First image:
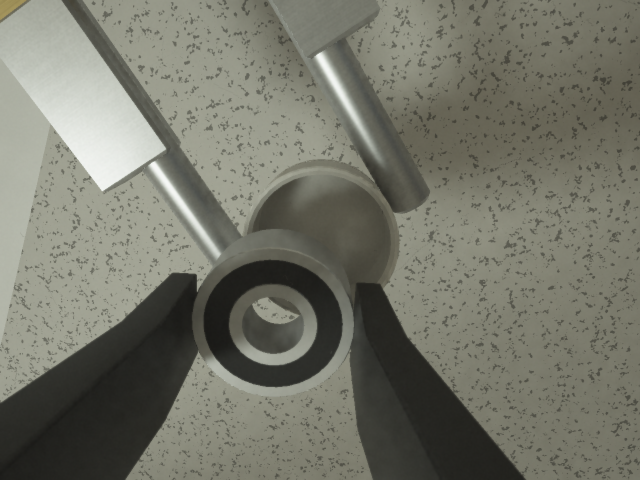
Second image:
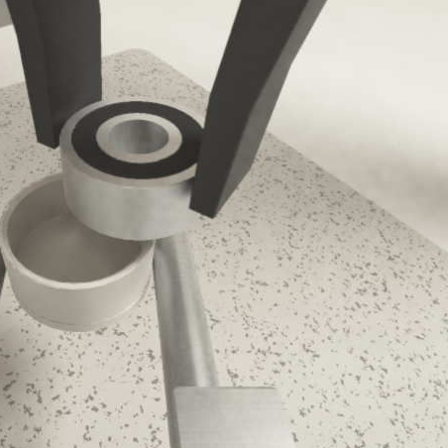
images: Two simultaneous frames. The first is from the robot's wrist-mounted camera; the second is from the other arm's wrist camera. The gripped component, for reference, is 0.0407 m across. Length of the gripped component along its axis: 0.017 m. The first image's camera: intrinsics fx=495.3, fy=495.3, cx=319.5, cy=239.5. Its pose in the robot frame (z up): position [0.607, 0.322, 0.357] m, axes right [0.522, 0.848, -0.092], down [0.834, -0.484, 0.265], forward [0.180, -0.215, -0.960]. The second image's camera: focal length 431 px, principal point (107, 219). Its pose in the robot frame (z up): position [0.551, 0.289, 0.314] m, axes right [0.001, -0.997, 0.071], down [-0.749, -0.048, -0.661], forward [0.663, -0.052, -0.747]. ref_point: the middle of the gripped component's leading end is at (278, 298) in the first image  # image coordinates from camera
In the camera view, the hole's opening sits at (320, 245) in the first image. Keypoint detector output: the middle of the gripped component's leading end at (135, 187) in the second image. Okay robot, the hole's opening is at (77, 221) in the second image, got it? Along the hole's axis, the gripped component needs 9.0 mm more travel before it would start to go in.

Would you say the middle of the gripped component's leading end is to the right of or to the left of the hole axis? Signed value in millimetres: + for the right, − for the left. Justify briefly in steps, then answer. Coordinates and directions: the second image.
Leading end at (135, 187), hole at (77, 221)
Gap along the axis ≈ 9.0 mm
Pushed straight in, it lands at (134, 209)
Its miss has a component of 56.9 px to the right
Scale that way ≈ 3.38 px/mm
Offset = 56.9 / 3.38 = 16.8 mm
So: 16.8

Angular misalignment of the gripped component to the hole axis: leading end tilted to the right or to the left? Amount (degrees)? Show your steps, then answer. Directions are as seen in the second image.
Leading end at (135, 187)
10 mm back along its center line: (137, 159)
If it were straight, that would be at (137, 159)
The difference has a component of 0.1 px to the left
At about 3.73 px/mm, that's 0.1 / 3.73 = 0.0 mm
Its back end leans asin(0.0 / 10) = 0° that way
So: 0°

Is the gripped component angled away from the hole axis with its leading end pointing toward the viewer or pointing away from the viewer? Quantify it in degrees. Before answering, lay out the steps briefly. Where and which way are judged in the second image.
If it were straight, the gripped component would be seen about 47° from end-on
It's seen about 49° from end-on
Its back end leans 49 - 47 = 2° away from the viewer, so its leading end points toward the viewer
So: Toward, 2°

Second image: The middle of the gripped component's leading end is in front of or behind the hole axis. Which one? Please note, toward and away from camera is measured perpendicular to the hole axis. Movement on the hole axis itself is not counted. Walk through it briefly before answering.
The second image: leading end at (135, 187), hole at (77, 221)
The first image: leading end at (278, 298), hole at (320, 245)
Let g be the gap along the axis, d the offset away from the second image's camera, and s the offset to the right in the second image
s ≈ 16.8 mm
In the second image it looks 8.6 mm out along the axis: 0.67 g + 0.74 d - 0.07 s = 8.6
In the first image it looks -10.6 mm across the axis (right is positive): 0.59 d - 0.81 s = -10.6
Solving: g = 9.0 mm, d = 5.1 mm
So: Behind

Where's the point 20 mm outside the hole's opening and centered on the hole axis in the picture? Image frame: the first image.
(319, 265)

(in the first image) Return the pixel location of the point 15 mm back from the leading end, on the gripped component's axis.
(273, 321)

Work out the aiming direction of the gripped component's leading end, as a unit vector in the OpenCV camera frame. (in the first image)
[0.00, -0.28, 0.96]

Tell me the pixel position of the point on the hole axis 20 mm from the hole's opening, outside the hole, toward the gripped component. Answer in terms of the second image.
(73, 169)

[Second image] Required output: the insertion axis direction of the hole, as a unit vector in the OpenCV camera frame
[0.00, 0.68, 0.74]

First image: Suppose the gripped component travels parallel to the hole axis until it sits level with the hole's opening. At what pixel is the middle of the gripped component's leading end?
(281, 287)

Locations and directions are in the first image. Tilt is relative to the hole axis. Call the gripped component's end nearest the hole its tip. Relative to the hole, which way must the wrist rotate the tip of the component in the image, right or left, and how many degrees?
Right, 2 degrees
